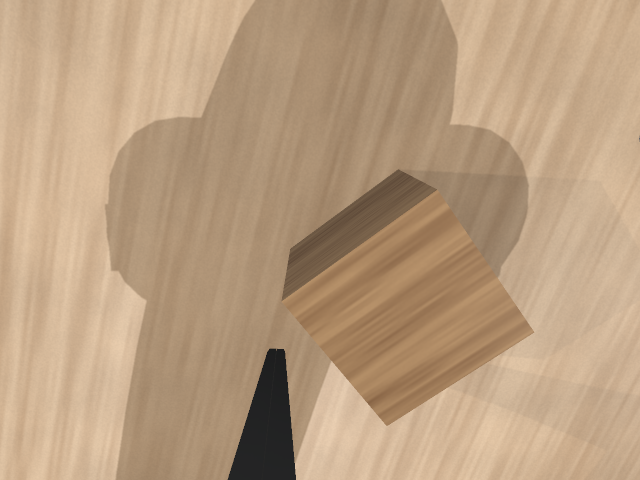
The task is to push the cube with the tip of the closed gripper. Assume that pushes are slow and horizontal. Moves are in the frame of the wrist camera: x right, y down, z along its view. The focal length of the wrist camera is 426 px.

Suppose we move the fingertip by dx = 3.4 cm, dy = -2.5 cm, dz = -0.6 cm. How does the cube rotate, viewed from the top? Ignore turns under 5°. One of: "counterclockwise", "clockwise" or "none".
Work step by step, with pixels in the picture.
The push goes from (276, 352) to (380, 280).
In the picture, it goes mostly right.
The center of mass is at (393, 284). Projected to the push's height, it's at (388, 274).
The push's line passes through the center of mass.
Pushing right, through the center of mass, slides it with almost no turn.
Answer: none

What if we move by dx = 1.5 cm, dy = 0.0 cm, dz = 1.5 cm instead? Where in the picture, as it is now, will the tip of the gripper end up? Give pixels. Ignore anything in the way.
(320, 341)

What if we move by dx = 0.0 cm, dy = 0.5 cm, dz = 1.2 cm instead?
(280, 358)

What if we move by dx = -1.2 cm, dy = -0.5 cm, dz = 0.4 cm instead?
(244, 334)

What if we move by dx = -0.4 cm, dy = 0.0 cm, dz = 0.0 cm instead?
(264, 352)
